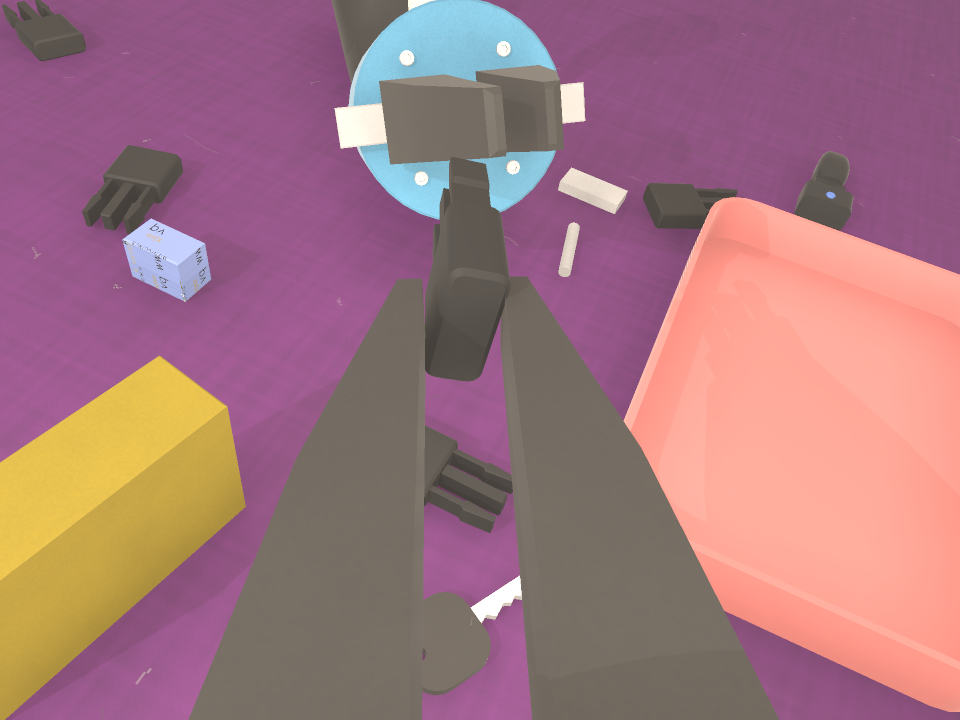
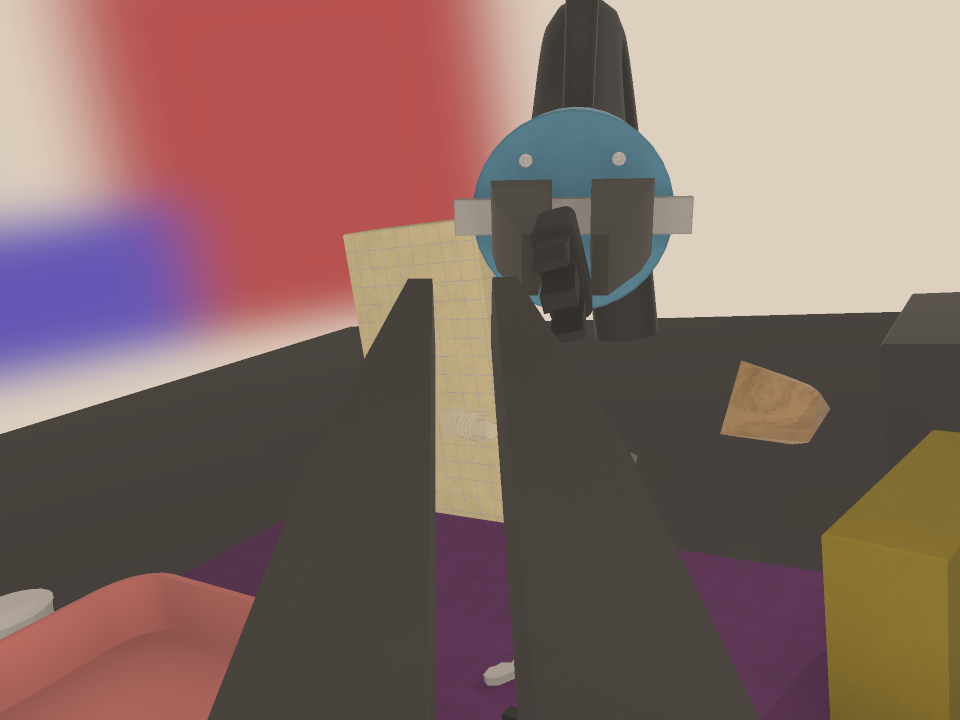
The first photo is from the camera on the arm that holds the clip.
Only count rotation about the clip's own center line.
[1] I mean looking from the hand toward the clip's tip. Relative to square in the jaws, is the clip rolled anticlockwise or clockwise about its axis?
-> Clockwise
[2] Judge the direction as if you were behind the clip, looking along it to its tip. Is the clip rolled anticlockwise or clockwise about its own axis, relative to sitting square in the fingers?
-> Clockwise
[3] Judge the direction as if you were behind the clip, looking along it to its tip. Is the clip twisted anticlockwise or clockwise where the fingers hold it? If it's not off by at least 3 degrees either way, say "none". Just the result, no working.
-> Clockwise
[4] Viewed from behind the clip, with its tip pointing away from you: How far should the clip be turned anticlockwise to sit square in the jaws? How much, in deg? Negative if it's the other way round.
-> +14
